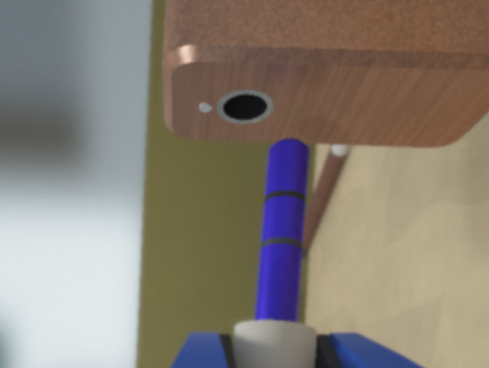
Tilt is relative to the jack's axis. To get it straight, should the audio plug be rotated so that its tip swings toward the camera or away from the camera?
Toward the camera

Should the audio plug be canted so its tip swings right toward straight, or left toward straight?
Left

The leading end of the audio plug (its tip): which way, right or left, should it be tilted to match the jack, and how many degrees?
Left, 2.5°

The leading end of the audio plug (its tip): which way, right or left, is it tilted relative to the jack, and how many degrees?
Right, 2.5°

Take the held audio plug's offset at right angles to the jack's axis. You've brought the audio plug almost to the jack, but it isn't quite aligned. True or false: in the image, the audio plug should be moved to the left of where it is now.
True

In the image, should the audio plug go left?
Yes
